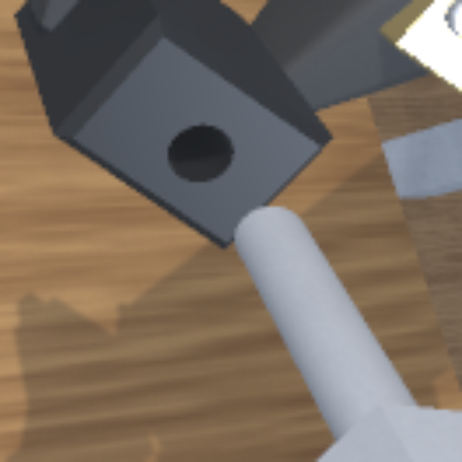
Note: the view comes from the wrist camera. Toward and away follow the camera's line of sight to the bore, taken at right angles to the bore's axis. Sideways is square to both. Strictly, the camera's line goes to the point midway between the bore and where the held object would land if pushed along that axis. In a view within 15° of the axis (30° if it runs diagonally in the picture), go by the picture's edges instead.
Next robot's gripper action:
Shift the held peg 2 mm left and 4 mm to the far side. Then push it straight in.
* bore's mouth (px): (200, 153)
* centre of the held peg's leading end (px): (270, 236)
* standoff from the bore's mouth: 24 mm
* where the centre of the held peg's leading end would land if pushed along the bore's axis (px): (203, 119)
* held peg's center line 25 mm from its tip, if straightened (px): (372, 416)
